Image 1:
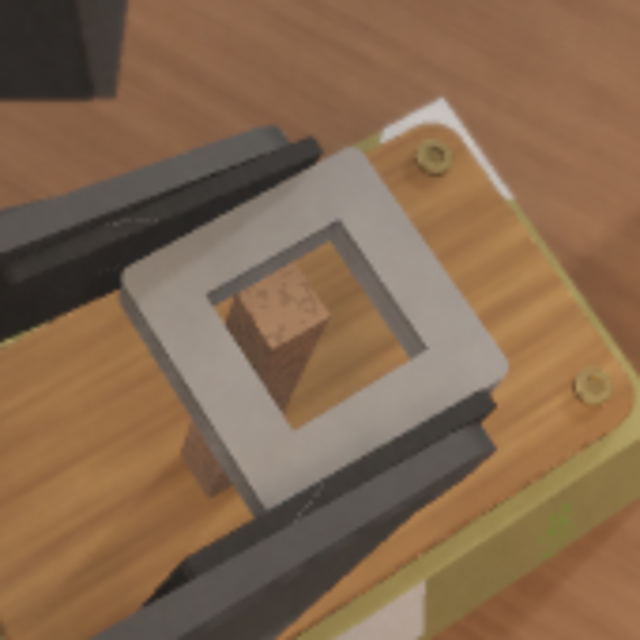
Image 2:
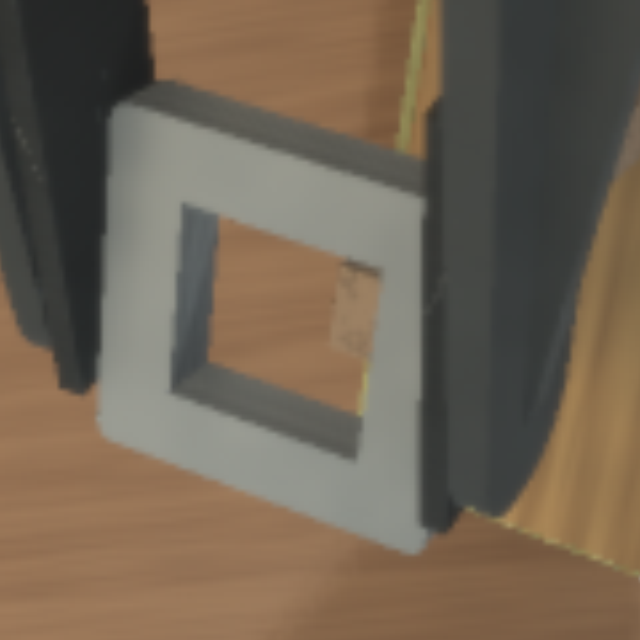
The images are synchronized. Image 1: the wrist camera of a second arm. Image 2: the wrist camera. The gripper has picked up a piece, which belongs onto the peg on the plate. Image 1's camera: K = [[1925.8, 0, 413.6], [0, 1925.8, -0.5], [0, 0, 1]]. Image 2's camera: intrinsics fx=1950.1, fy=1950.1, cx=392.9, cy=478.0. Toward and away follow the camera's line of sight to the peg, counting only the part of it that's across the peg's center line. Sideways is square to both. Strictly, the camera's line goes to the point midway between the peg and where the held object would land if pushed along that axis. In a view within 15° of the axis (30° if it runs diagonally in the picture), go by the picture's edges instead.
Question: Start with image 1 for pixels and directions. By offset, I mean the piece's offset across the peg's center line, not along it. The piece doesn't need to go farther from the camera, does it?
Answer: Yes, it does.
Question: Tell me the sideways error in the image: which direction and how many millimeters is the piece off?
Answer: Right, 4 mm
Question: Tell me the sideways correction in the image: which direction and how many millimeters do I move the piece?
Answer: Left, 4 mm
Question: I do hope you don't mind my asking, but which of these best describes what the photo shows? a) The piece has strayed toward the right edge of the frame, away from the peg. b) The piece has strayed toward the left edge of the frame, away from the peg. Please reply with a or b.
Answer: a
